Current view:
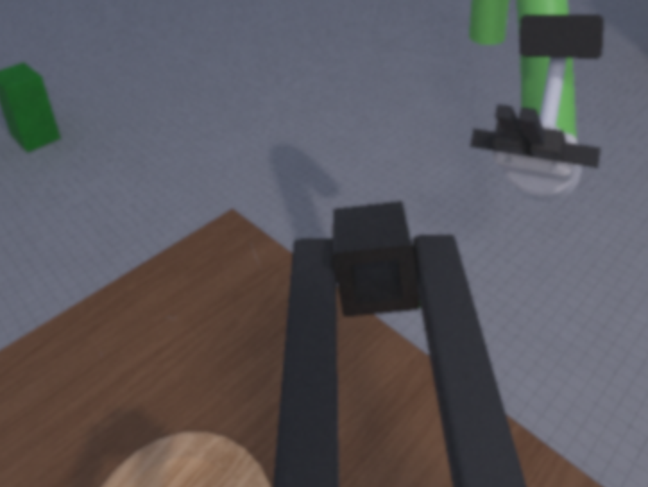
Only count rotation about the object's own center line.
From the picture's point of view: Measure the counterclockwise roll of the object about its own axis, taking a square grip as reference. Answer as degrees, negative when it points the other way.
5
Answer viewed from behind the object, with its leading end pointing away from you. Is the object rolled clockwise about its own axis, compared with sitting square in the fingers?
no
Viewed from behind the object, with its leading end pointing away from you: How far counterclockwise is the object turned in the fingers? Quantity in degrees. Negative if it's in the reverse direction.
5
